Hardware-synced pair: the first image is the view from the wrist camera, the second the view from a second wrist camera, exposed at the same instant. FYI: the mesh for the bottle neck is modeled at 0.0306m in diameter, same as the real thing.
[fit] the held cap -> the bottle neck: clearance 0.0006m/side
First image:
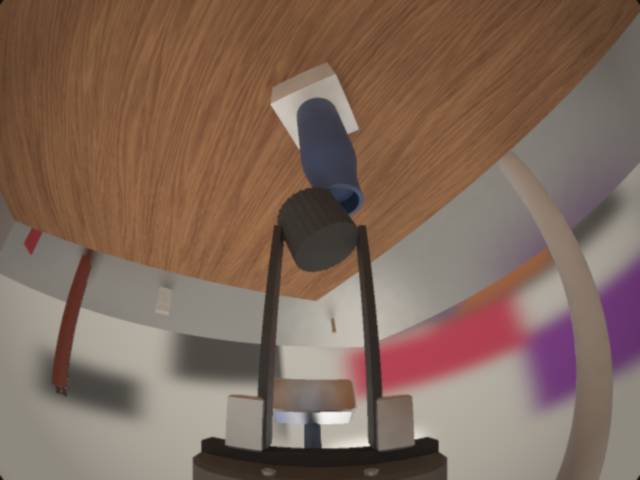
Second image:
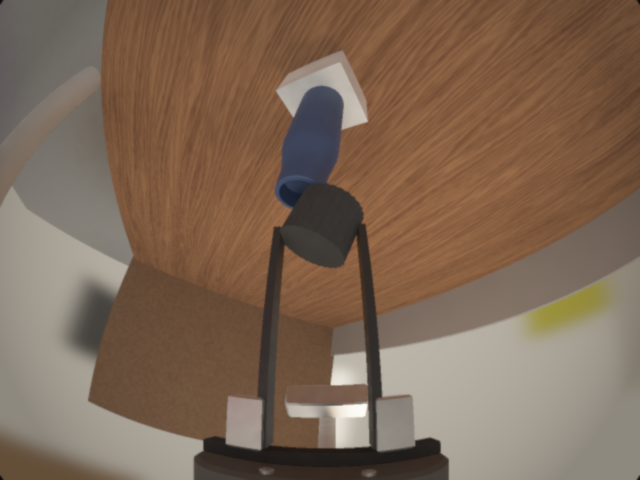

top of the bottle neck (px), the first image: (339, 203)
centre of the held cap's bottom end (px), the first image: (307, 213)
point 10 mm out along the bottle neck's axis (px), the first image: (342, 215)
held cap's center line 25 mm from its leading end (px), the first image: (325, 243)
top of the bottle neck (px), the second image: (299, 195)
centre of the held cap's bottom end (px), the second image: (332, 207)
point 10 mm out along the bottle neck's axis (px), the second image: (296, 207)
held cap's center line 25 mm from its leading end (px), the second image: (314, 241)
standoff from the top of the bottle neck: 7.0 mm
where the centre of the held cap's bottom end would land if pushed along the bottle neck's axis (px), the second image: (333, 198)
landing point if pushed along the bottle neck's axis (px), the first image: (306, 204)

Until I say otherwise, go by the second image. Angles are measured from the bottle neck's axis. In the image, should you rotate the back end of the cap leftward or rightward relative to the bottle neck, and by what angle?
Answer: Rightward, 17°

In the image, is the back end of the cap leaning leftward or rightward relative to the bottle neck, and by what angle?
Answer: Leftward, 17°

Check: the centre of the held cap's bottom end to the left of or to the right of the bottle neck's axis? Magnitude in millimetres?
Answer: right, 20.6 mm

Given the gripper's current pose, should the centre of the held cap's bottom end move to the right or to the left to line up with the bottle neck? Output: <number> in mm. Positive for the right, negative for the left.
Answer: -20.6

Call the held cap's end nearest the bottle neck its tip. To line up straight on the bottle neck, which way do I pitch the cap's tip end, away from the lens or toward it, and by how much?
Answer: Away from the lens, 6°

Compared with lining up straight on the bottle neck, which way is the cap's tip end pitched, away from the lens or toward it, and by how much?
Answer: Toward the lens, 6°

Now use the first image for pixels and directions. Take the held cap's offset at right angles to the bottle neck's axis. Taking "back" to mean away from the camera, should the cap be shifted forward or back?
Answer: back

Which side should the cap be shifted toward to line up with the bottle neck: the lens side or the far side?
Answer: the far side
